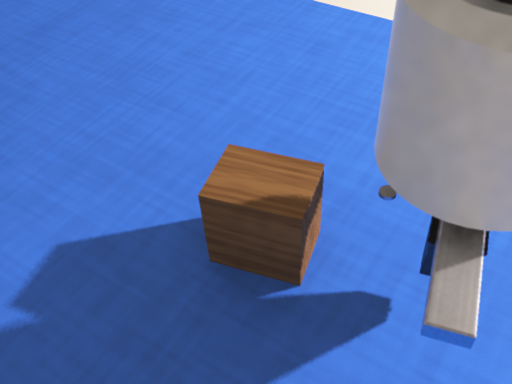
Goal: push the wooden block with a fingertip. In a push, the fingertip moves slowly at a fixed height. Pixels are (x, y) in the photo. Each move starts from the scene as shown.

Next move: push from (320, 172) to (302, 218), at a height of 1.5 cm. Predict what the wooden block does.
It slides, and turns clockwise by about 40° (seen from above).

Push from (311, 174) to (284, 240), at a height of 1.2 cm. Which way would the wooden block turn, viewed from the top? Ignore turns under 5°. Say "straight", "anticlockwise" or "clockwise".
clockwise

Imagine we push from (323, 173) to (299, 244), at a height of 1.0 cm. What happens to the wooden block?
It slides, and turns clockwise by about 65° (seen from above).
